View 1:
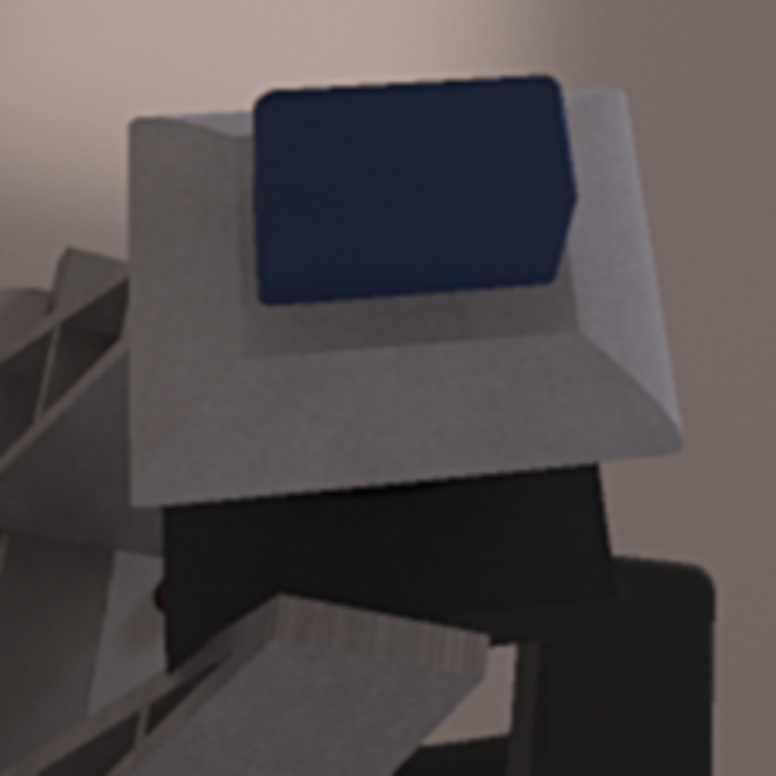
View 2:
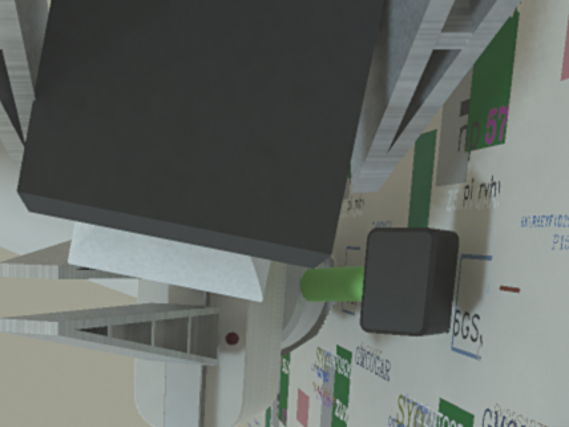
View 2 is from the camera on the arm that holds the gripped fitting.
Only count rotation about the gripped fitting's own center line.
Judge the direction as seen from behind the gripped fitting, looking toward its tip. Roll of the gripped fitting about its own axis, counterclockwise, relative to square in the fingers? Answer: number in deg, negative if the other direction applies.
-11
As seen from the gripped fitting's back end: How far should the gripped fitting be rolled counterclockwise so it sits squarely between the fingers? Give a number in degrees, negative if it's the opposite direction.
+11
